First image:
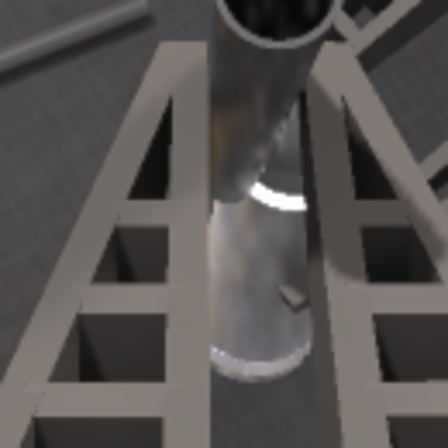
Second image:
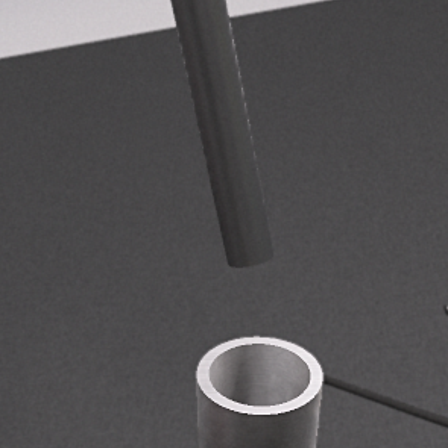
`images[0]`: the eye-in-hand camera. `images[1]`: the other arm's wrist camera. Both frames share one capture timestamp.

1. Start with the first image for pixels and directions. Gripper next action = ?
Swing the grasped tube's tail end 17.8 degrees further from the camera, pivoting on its leading end. Move the grasped tube 0.008 m to the right and 0.012 m further from the camera. Then guide it straight in.
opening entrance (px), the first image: [293, 144]
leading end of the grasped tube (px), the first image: [229, 175]
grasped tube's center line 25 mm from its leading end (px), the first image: [232, 160]
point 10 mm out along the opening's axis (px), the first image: [300, 117]
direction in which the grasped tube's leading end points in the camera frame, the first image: [-0.04, 0.22, 0.97]
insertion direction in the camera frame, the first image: [-0.09, 0.51, 0.86]
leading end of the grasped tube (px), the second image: [250, 259]
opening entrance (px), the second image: [259, 373]
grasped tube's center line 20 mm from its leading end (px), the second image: [225, 136]
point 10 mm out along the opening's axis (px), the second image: [261, 322]
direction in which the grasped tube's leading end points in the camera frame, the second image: [0.19, 0.88, 0.45]
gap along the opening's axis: 0.013 m
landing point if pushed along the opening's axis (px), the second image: [249, 322]
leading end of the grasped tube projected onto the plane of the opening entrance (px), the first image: [223, 208]
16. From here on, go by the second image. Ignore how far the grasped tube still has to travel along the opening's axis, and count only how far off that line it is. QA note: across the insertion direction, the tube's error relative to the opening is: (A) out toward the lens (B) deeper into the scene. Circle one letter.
B
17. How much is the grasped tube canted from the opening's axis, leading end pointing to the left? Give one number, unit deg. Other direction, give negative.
-12.7
